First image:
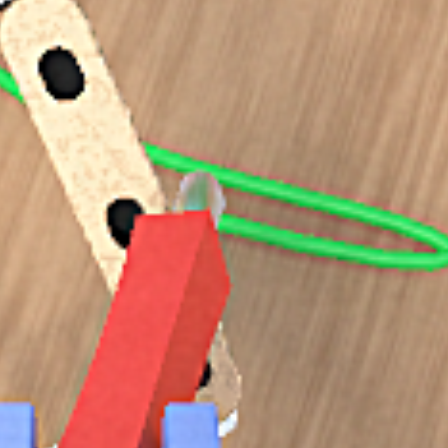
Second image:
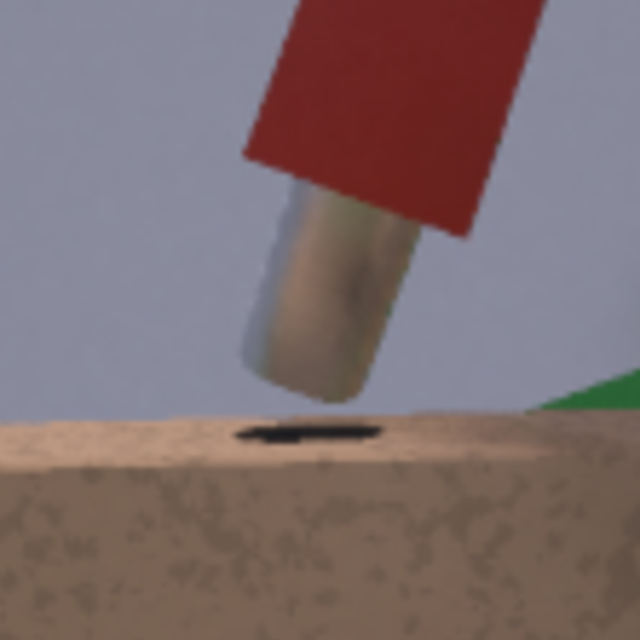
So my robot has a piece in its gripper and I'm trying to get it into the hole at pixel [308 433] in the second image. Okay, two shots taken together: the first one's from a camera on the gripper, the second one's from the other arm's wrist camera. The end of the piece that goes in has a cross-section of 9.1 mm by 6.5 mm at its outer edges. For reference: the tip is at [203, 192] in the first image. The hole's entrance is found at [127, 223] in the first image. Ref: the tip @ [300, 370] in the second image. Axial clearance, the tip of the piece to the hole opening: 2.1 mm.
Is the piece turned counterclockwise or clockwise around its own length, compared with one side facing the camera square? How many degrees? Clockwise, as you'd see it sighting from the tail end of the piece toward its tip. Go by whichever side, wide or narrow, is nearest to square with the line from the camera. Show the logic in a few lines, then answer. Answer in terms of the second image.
Across its tip, its midline runs from [241, 348] to [358, 392]
Square to the camera, that would run from [241, 350] to [358, 391]
So it's rolled about 3° clockwise
=> 3° clockwise
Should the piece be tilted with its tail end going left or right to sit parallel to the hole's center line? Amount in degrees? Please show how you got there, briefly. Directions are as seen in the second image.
Tip at [300, 370]
20 mm back along its center line: [389, 112]
If it were straight, that would be at [293, 78]
The difference has a component of 92.5 px right
At about 15.23 px/mm, that's 92.5 / 15.23 = 6.1 mm
Its tail end leans asin(6.1 / 20) = 18° that way, so its tip points left
=> 18° left
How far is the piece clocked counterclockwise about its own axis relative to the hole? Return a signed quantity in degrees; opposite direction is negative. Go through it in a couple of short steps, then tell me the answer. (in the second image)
Across its tip, its midline runs from [241, 348] to [358, 392]
Matched to the hole, that would run from [240, 354] to [359, 387]
So it's rolled about 10° clockwise
=> -10
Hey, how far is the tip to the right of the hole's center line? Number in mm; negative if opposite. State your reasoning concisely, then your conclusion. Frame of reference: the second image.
Tip at [300, 370], hole at [308, 433]
Gap along the axis ≈ 2.1 mm
Pushed straight in, it lands at [300, 400]
Its miss has a component of 7.3 px left
Scale that way ≈ 15.33 px/mm
Offset = 7.3 / 15.33 = 0.5 mm
=> -0.5
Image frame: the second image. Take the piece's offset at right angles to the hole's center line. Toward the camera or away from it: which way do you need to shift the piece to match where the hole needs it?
Toward
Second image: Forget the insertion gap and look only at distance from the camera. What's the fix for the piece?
Move it toward the camera.
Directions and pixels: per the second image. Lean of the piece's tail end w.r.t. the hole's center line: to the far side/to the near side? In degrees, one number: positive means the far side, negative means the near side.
-24
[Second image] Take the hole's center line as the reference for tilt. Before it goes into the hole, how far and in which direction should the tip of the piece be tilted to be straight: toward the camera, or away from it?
24° toward the camera
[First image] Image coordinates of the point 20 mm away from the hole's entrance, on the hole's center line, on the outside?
[129, 249]
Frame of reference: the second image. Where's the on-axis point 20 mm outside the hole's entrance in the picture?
[301, 105]
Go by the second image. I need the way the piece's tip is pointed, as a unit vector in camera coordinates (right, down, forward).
[-0.28, 0.83, 0.48]
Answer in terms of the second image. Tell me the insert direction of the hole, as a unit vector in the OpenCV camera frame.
[0.02, 0.99, 0.10]
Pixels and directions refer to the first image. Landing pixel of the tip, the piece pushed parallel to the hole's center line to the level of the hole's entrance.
[202, 190]
